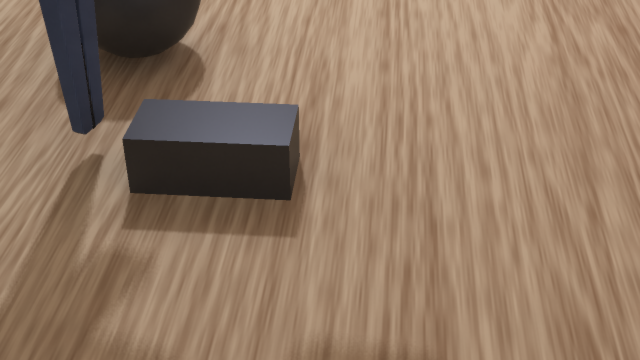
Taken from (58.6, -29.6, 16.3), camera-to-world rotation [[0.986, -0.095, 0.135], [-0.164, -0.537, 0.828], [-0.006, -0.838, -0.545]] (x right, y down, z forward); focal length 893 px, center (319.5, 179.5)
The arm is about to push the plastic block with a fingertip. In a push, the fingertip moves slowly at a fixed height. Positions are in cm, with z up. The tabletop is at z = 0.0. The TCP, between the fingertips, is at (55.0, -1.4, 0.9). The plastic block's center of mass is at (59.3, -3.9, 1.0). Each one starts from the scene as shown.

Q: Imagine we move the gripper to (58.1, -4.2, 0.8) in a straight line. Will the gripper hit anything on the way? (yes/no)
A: yes

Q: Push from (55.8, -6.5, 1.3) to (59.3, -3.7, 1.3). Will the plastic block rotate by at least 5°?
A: Yes

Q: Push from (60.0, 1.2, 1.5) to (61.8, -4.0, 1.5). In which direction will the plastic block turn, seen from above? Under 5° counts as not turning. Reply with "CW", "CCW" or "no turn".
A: CW
